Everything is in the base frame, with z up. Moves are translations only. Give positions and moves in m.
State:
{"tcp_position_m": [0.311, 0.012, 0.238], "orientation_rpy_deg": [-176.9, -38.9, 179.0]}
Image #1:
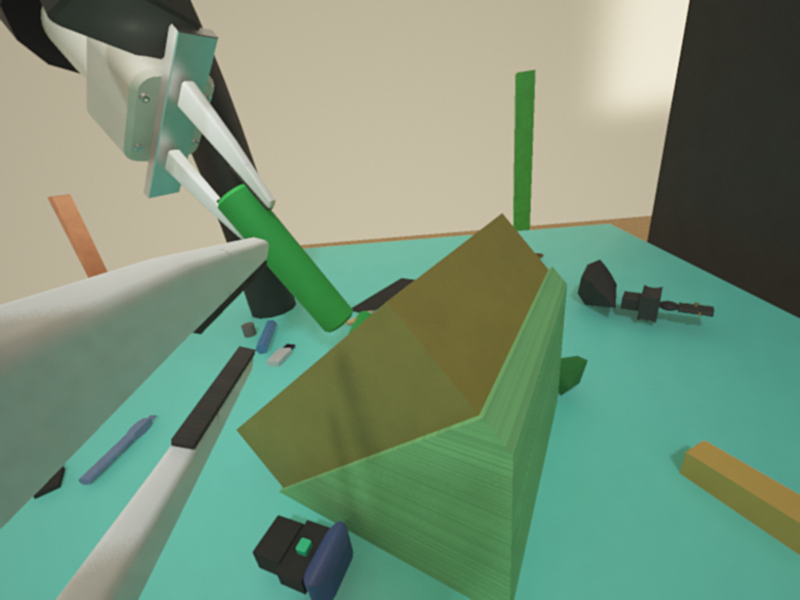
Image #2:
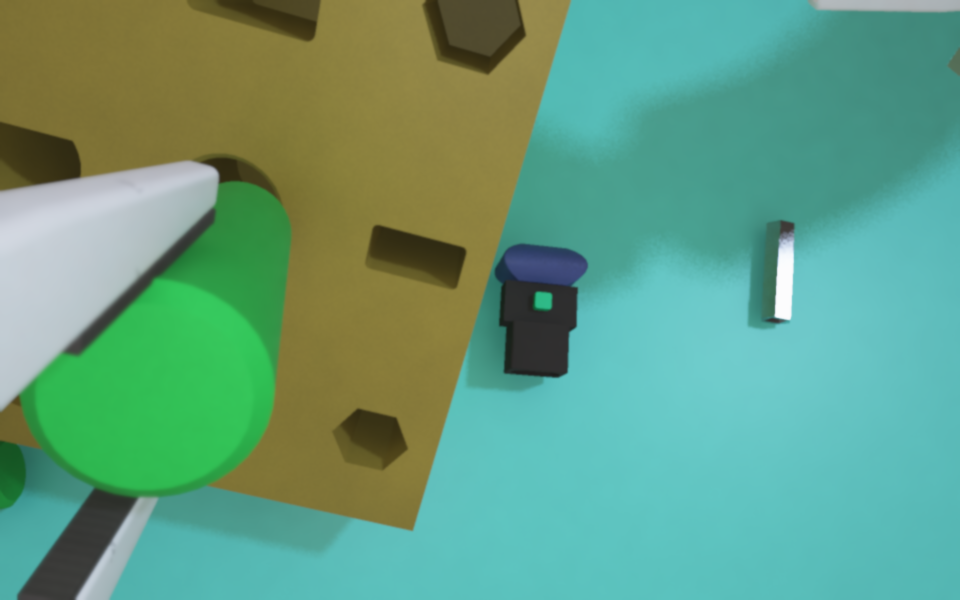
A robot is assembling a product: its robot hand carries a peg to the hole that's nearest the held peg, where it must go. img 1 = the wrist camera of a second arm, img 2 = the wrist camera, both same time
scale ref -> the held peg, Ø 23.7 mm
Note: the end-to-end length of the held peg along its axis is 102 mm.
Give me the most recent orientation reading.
[-176.9, -38.9, 179.0]

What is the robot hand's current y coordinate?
0.012 m

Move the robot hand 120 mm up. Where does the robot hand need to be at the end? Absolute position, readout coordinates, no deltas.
[0.311, 0.012, 0.358]
